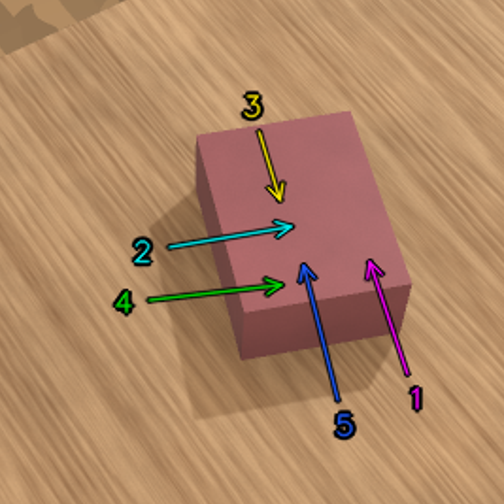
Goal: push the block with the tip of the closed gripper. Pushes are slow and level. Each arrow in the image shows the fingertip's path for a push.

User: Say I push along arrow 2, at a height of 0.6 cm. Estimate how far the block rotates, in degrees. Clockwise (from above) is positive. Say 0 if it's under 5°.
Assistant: 31

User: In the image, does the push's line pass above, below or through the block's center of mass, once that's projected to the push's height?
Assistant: Above it

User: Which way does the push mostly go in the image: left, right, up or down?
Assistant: right

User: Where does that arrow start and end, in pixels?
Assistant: From [169, 247] to [291, 226]
